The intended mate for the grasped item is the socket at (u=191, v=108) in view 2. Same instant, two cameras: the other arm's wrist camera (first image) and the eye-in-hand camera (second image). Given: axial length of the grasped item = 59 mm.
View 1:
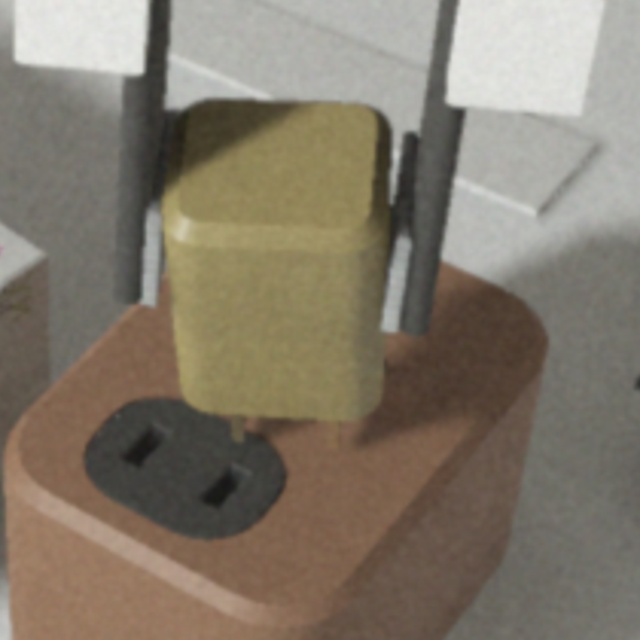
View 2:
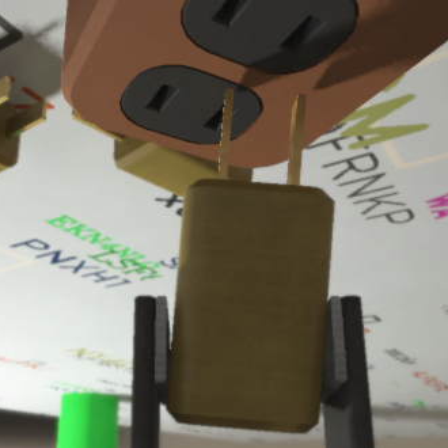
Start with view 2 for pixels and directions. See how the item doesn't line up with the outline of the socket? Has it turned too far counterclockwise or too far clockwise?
counterclockwise
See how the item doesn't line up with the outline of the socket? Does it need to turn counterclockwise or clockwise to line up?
clockwise
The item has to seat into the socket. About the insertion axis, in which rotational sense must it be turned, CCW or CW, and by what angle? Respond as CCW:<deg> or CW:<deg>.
CW:28
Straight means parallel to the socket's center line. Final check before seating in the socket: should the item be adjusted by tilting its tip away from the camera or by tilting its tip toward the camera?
It should be adjusted by tilting its tip 12° away from the camera.
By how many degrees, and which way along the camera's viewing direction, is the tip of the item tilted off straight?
12° toward the camera
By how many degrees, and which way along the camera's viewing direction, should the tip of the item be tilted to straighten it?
12° away from the camera
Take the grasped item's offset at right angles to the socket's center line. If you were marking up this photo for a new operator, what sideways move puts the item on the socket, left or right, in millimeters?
Left, 13 mm
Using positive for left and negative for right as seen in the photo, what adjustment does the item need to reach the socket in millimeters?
+13 mm
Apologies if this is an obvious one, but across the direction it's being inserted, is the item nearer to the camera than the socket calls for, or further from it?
nearer
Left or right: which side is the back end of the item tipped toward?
Left
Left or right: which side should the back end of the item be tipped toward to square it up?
Right
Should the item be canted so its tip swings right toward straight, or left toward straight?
Left
